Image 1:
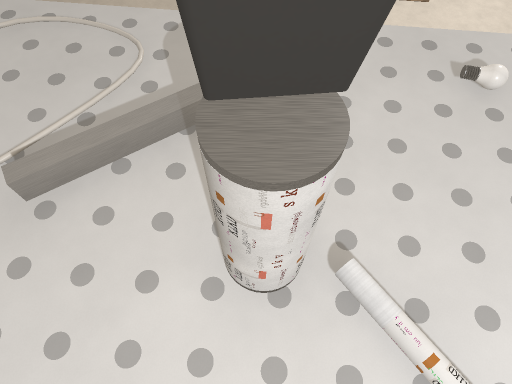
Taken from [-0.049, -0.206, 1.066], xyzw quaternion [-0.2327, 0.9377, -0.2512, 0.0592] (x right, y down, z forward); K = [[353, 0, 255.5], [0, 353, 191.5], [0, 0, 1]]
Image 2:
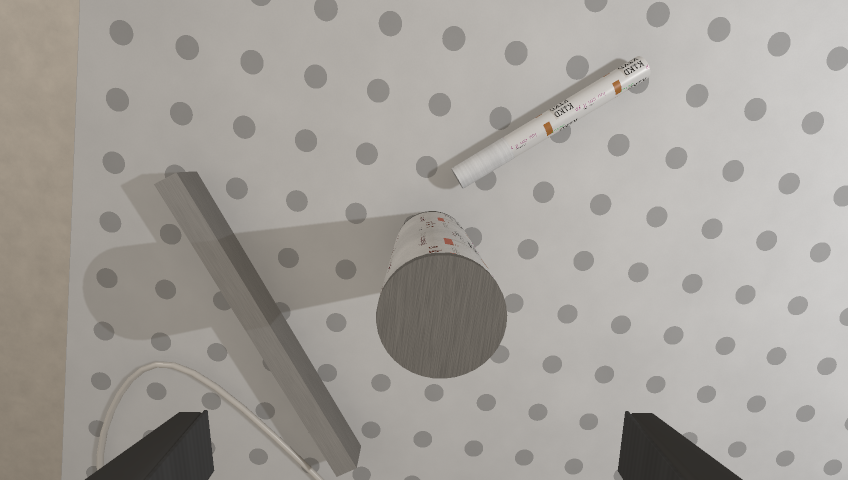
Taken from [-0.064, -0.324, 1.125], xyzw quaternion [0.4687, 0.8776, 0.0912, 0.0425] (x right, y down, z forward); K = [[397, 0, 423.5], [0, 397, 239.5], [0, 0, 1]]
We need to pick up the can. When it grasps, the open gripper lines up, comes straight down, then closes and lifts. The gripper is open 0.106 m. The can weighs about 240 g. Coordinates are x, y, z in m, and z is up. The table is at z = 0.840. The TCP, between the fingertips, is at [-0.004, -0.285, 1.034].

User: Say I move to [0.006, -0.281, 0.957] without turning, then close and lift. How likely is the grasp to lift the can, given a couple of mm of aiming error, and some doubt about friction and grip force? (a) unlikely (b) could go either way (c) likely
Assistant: b

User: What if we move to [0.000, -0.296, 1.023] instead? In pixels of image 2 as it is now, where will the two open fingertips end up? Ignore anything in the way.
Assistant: [191, 403] and [562, 404]

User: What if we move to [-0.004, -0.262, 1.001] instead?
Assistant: [320, 405] and [624, 406]

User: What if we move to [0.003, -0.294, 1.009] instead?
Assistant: [213, 389] and [545, 390]

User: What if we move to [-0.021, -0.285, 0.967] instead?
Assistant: [313, 299] and [566, 300]

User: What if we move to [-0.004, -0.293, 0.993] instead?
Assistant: [250, 349] and [547, 351]

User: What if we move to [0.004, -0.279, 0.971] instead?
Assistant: [292, 358] and [545, 359]

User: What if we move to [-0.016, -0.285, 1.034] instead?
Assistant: [233, 405] and [650, 406]
